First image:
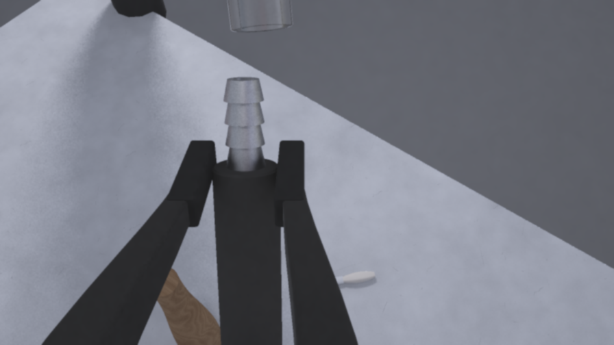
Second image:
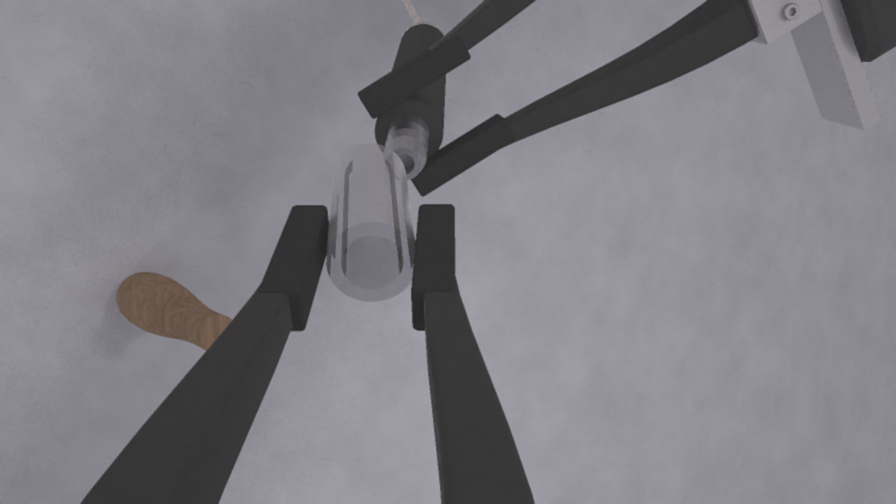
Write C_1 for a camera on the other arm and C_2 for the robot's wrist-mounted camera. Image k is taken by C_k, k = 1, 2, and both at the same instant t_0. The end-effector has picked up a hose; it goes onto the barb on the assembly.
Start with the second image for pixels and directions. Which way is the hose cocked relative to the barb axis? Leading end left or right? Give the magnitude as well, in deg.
Left, 6.5 degrees
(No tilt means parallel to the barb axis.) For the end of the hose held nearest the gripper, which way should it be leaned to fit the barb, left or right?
left
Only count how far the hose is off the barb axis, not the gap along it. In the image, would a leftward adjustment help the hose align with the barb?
No
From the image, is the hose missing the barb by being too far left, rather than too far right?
Yes
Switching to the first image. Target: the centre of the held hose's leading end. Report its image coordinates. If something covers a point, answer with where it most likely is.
(262, 28)
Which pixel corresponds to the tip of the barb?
(243, 78)
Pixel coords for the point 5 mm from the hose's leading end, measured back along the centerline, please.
(259, 7)
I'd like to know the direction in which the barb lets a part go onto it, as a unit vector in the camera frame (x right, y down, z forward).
[0.00, 0.96, 0.28]
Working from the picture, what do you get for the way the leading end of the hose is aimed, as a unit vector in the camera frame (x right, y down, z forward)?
[0.08, 0.93, 0.36]
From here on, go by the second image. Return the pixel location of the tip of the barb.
(403, 164)
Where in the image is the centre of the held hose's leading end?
(369, 177)
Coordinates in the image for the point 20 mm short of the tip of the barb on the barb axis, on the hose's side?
(397, 198)
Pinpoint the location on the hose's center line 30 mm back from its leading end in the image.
(371, 241)
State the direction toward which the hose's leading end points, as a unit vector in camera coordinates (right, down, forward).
[-0.10, -0.46, 0.88]
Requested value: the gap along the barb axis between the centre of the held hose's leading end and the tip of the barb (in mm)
12 mm
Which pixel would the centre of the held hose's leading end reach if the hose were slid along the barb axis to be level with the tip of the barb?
(374, 157)
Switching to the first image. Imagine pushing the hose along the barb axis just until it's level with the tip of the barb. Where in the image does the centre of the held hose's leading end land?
(263, 76)
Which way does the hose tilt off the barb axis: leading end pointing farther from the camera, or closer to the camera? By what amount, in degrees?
Farther, 4.4 degrees
